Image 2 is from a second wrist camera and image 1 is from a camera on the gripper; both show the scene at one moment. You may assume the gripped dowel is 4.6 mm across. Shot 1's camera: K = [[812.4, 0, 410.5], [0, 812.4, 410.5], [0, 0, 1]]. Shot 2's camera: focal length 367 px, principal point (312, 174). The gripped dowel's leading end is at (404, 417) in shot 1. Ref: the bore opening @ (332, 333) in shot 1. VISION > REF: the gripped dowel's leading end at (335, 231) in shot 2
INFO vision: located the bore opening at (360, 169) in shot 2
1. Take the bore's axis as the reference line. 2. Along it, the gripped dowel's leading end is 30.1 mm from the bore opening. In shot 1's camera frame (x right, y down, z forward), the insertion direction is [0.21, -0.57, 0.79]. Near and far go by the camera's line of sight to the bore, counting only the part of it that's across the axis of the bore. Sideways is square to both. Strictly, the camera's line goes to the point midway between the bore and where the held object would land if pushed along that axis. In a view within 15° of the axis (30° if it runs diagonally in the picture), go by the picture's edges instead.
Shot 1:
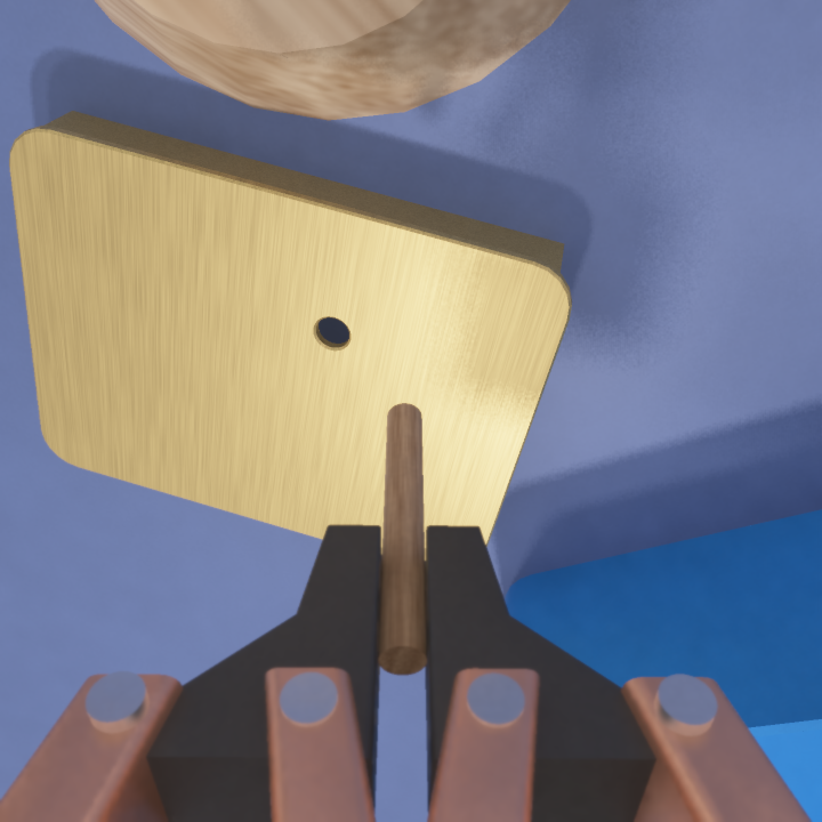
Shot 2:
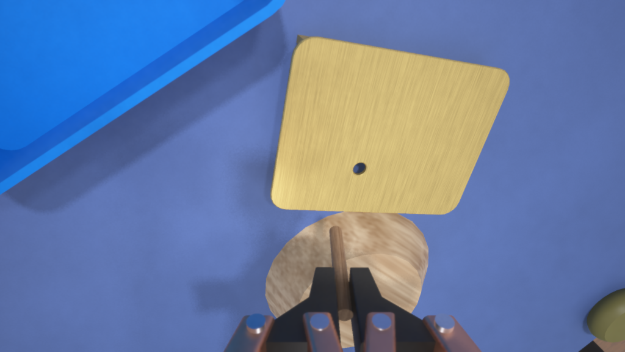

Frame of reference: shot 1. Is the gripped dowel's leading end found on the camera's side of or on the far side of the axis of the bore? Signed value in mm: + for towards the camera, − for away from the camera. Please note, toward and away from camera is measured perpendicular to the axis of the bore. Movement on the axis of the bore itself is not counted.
14.0
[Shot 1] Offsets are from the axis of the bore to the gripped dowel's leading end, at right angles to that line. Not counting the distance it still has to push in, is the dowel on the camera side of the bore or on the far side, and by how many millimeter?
On the camera side, 14.0 mm.
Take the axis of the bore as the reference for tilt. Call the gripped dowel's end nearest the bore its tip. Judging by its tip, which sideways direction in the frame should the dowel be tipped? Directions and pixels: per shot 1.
Right
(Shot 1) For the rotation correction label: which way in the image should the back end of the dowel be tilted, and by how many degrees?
Left, 11.7°
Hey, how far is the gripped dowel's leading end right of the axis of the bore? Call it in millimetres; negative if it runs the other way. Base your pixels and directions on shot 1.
15.0
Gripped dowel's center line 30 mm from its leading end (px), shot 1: (403, 596)
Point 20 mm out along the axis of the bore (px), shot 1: (294, 400)
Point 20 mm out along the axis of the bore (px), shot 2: (377, 193)
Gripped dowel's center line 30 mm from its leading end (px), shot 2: (342, 293)
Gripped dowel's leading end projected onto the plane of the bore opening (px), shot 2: (316, 188)
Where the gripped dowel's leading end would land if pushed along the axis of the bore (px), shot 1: (444, 308)
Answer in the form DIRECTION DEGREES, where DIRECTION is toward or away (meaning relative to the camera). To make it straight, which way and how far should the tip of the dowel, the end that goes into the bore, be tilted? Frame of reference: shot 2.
toward 6.9
